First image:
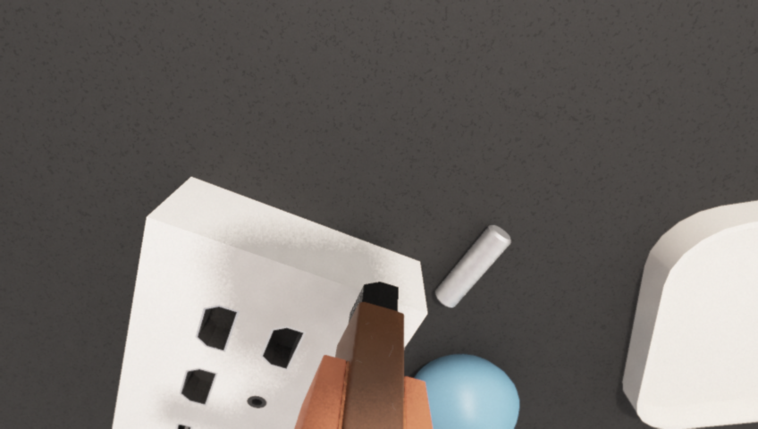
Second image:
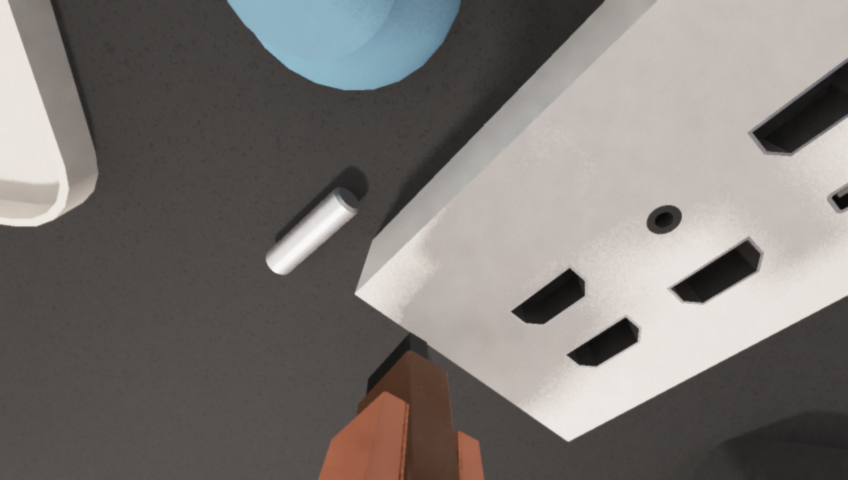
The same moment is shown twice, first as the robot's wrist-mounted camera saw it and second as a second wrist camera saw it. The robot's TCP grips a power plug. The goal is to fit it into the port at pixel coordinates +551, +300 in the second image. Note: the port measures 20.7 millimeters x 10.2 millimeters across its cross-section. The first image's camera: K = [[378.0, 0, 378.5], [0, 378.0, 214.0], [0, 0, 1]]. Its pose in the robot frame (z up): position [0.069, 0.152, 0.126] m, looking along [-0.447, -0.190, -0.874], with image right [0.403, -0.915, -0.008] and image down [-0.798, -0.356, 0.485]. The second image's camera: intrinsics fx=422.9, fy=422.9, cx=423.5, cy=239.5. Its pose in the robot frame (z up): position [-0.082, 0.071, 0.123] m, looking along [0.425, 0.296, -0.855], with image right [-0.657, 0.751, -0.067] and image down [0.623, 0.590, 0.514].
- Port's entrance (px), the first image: (281, 347)
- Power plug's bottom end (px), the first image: (371, 302)
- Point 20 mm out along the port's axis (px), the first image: (266, 397)
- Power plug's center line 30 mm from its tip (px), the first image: (362, 400)
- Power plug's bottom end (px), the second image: (402, 363)
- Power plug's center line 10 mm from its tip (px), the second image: (401, 388)
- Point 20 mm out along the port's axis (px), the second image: (567, 355)
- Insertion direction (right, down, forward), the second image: [0.07, -0.51, 0.86]
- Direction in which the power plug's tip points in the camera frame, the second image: [-0.03, -0.40, 0.91]
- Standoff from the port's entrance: 8.5 mm
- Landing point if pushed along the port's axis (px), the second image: (405, 341)
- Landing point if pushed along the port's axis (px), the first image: (372, 284)
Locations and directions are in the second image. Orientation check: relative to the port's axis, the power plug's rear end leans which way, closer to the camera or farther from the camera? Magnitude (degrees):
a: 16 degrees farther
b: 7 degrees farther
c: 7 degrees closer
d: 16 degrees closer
c
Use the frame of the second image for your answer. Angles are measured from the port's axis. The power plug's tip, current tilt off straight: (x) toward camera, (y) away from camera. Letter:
y
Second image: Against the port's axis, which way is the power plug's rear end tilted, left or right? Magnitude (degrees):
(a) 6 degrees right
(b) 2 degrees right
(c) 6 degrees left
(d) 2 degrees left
a
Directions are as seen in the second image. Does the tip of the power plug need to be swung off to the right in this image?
Yes.
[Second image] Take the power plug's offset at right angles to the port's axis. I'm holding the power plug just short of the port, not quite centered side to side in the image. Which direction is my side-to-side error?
Leftward.
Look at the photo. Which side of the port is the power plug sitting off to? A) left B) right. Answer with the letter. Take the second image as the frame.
A
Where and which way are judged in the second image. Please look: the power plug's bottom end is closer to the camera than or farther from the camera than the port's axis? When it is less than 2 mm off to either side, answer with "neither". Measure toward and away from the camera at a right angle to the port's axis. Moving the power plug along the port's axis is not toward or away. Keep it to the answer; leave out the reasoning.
Farther
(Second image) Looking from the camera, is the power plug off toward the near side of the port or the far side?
Far side
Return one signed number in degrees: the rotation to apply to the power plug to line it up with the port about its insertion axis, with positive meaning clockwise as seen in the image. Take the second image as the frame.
4
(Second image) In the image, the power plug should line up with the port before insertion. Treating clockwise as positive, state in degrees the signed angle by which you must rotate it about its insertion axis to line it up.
+4°
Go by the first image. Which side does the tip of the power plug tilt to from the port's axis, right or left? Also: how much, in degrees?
Right, 1 degree
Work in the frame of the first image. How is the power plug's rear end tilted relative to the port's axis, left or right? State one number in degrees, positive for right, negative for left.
-1
